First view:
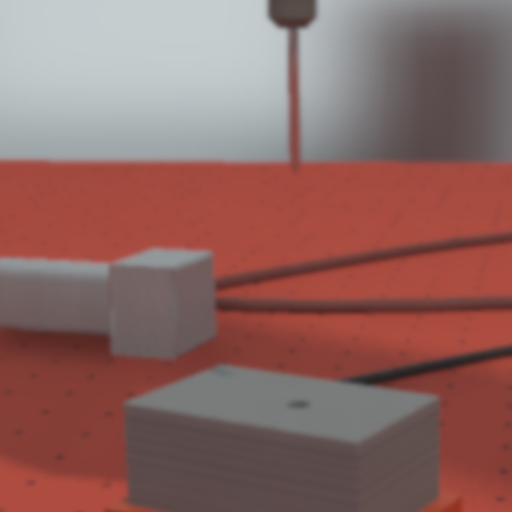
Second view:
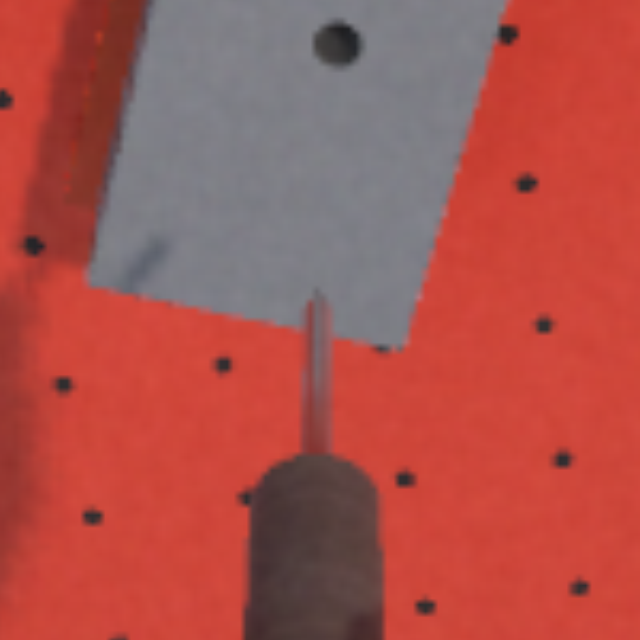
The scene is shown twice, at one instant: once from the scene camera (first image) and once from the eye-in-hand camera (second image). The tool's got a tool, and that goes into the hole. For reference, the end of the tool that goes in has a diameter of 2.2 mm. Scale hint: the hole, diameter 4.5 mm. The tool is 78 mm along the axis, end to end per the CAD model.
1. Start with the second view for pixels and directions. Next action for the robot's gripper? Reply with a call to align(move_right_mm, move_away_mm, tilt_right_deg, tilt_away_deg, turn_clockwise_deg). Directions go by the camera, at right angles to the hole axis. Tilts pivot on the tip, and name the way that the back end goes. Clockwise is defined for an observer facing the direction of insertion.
align(1.6, -0.3, 0, 0, 0)
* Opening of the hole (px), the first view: x=298, y=404
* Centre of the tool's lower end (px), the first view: x=295, y=176
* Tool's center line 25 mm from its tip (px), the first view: x=292, y=38
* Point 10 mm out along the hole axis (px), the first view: x=297, y=353
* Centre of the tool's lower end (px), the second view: x=318, y=290
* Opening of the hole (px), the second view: x=337, y=45
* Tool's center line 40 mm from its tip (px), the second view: x=314, y=610
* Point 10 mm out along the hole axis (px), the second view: x=338, y=94
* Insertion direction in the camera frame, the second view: [-0.02, -0.42, 0.91]
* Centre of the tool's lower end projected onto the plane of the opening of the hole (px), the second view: x=320, y=47
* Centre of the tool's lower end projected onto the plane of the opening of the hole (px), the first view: x=300, y=402
